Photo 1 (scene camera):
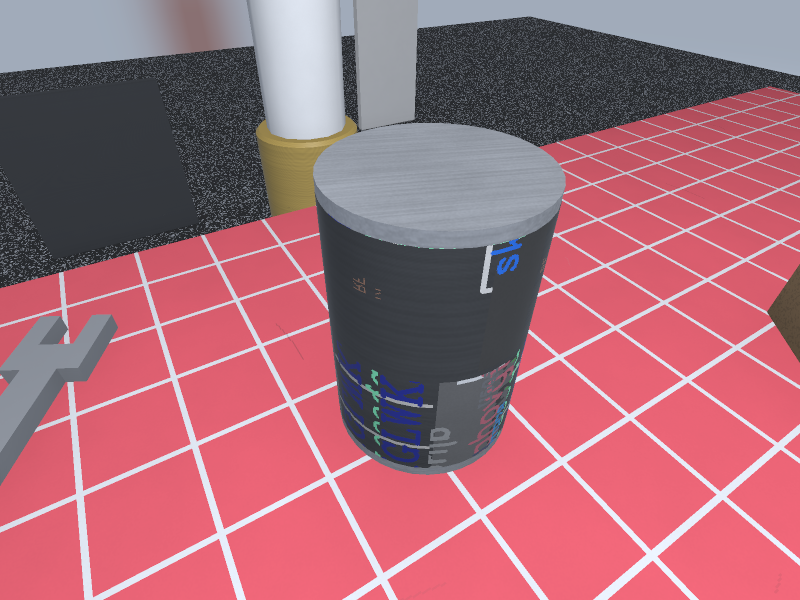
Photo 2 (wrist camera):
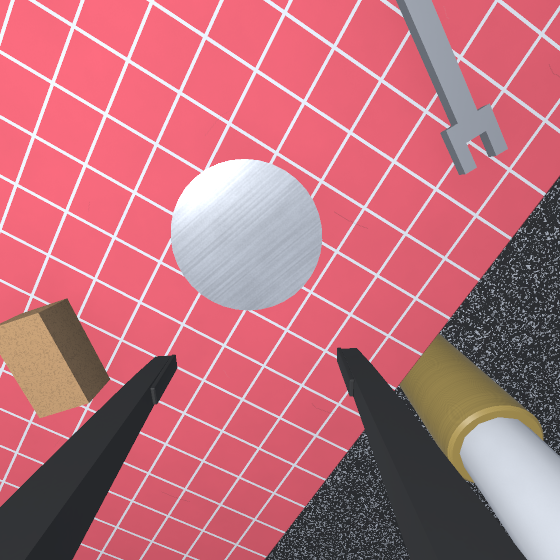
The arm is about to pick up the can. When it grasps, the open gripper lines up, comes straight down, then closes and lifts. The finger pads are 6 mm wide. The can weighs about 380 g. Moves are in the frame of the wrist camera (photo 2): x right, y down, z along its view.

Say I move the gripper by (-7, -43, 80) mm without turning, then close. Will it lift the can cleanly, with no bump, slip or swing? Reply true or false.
false
